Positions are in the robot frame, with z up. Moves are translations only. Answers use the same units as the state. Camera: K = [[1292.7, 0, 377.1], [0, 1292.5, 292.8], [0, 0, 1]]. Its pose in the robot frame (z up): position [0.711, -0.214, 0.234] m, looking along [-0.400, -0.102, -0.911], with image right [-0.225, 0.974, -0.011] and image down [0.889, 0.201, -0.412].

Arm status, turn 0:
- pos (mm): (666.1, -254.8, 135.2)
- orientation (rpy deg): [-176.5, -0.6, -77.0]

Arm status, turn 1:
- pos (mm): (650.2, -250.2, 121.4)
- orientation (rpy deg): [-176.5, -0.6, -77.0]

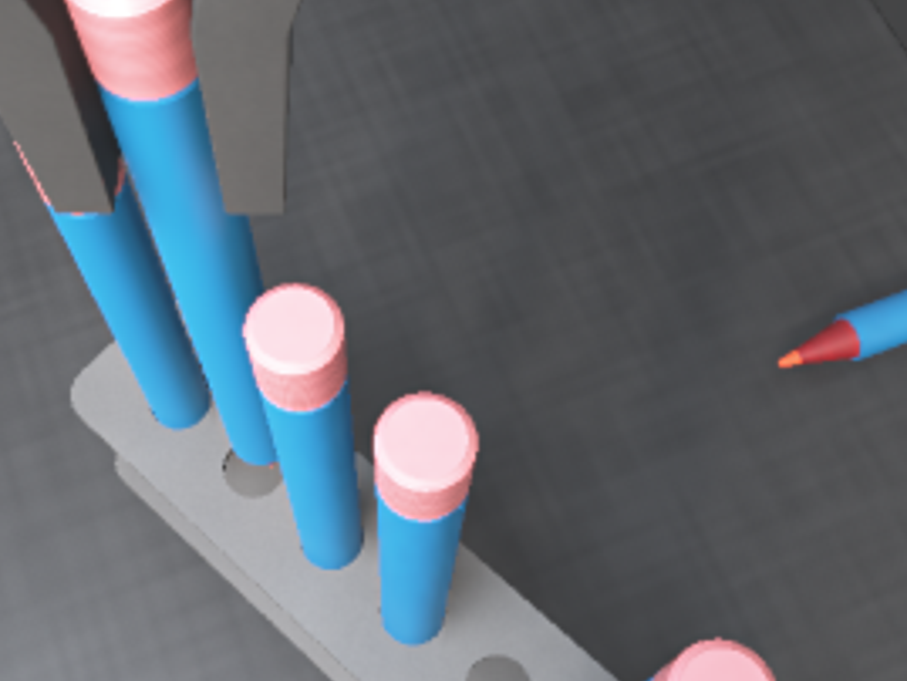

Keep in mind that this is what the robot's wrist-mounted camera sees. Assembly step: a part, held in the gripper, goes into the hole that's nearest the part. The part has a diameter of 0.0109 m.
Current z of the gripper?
121.4
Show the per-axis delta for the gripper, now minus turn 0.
(-15.9, 4.6, -13.8)
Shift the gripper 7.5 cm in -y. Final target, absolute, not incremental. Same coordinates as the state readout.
(650.2, -325.2, 121.4)
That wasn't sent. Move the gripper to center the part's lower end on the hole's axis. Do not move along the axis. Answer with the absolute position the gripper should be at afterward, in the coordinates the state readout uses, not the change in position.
(650.3, -253.7, 121.4)
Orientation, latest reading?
[-176.5, -0.6, -77.0]
